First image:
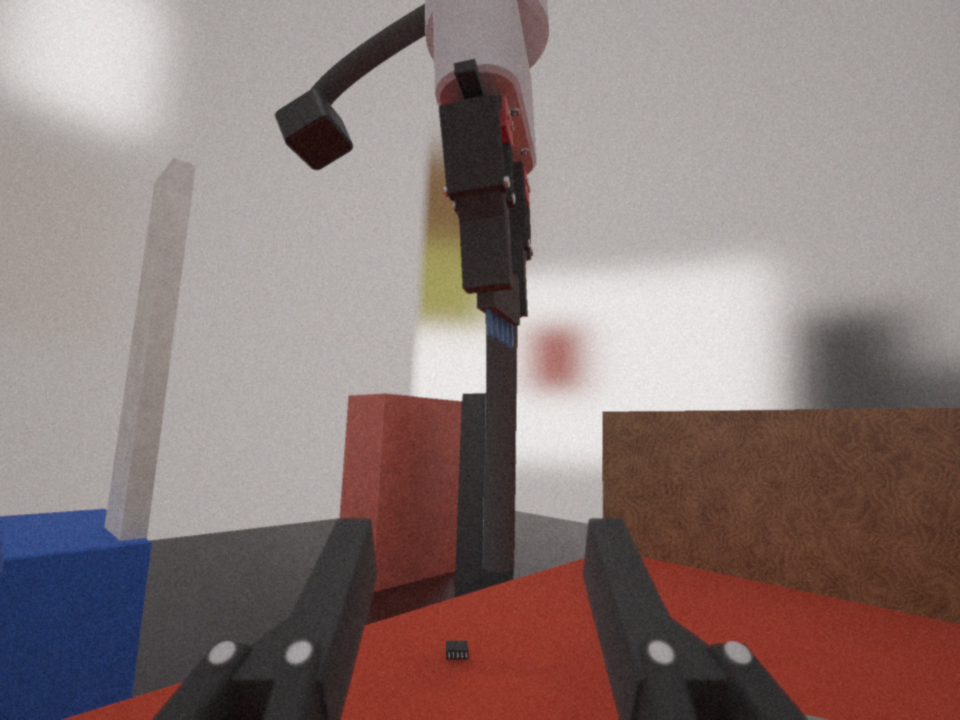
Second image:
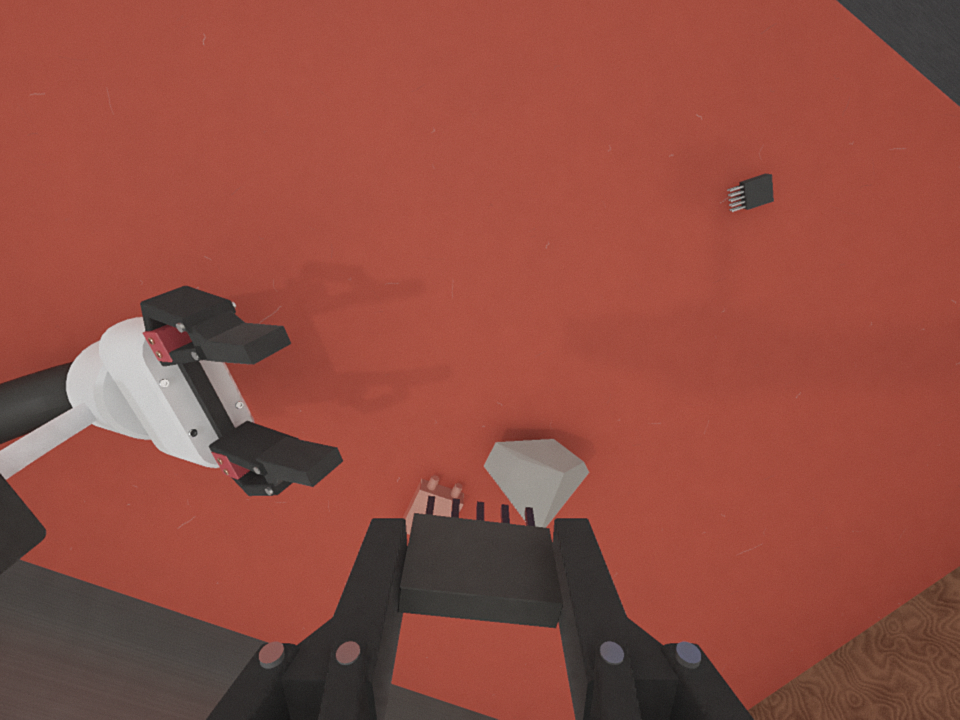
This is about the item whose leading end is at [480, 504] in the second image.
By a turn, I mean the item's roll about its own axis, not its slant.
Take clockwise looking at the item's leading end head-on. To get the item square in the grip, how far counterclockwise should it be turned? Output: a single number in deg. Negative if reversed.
-8
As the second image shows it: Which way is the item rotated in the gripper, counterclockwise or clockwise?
clockwise
